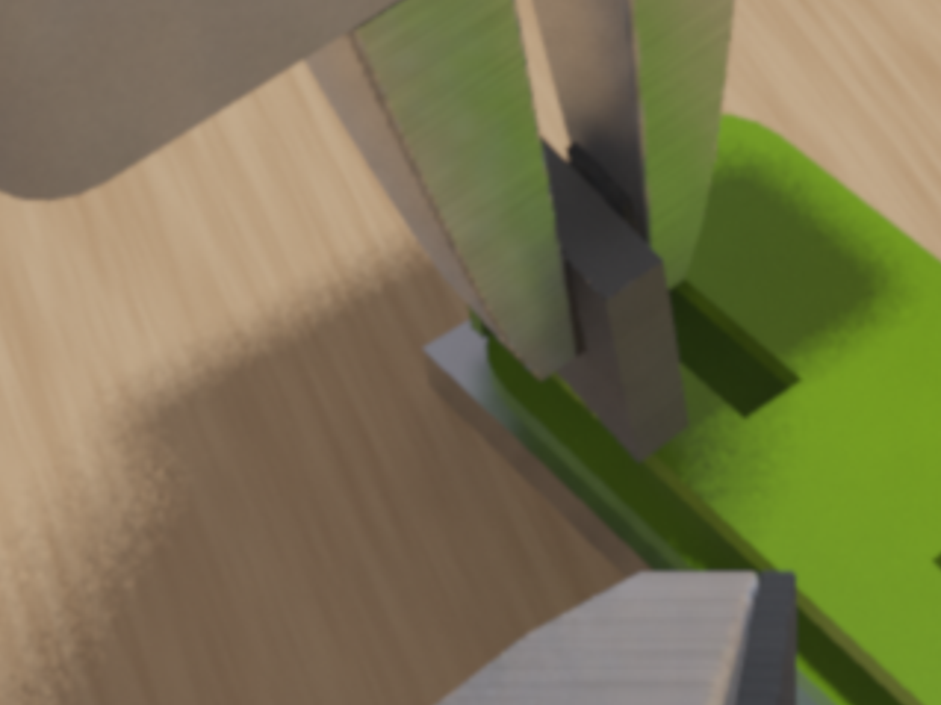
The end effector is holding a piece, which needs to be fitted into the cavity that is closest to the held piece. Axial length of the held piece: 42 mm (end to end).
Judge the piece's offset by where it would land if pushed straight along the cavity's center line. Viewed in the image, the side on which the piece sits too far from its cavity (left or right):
Left

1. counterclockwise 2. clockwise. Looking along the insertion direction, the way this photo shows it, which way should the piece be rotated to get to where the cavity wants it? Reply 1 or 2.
1

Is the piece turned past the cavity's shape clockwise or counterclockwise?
clockwise

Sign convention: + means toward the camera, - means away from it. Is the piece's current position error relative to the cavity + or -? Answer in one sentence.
The error is +.

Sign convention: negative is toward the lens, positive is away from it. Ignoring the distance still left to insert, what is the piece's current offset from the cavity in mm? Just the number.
-10

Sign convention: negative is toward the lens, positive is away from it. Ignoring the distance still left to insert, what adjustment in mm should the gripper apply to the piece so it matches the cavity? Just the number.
10

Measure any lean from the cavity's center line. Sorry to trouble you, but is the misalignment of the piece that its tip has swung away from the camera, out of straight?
Yes

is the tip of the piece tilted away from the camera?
yes

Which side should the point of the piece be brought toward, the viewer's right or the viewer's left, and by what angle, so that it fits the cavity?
The viewer's left, 4°

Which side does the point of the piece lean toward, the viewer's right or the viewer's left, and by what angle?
The viewer's right, 4°

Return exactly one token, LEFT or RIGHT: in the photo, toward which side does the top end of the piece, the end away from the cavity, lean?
LEFT
